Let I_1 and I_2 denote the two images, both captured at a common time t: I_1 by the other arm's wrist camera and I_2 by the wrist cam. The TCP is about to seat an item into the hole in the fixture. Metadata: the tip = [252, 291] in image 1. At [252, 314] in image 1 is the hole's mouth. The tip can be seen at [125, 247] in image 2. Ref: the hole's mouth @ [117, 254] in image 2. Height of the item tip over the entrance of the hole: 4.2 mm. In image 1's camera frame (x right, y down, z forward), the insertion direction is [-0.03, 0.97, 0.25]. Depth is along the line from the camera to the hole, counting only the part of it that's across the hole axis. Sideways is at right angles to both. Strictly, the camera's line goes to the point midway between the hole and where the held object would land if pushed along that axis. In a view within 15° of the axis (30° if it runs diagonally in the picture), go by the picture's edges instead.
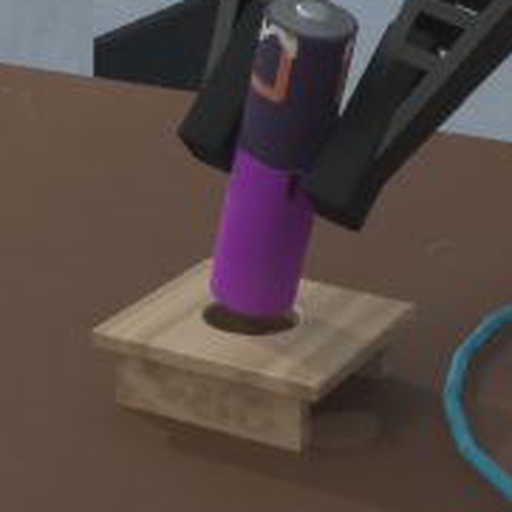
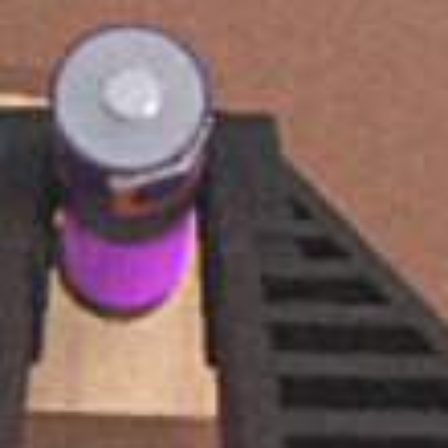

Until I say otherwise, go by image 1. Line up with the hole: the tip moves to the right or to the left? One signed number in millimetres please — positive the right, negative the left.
0
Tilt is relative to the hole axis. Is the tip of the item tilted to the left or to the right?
The tip is tilted to the left.
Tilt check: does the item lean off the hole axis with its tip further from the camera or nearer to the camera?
Further
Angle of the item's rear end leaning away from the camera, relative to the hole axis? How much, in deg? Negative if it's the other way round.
-13
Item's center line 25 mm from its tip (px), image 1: [281, 159]
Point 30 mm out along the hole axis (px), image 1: [257, 136]
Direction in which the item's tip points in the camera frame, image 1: [-0.19, 0.87, 0.45]
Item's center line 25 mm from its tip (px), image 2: [127, 183]
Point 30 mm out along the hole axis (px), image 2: [188, 216]
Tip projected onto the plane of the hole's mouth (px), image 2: [117, 252]
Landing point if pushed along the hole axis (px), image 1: [251, 315]
